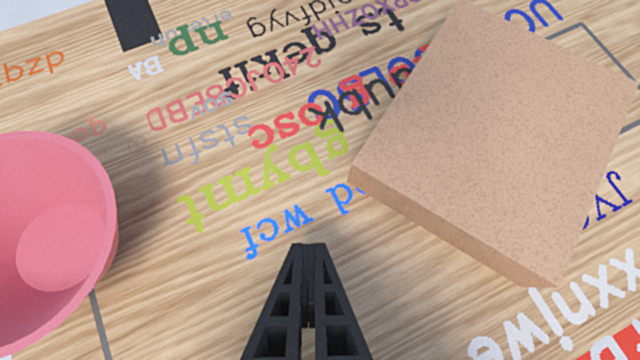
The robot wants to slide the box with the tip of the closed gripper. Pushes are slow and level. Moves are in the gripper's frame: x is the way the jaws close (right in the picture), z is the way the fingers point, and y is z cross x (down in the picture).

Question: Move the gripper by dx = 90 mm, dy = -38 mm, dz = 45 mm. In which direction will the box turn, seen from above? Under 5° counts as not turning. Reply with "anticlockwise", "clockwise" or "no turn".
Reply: no turn

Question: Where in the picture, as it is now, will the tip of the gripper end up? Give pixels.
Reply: (489, 130)
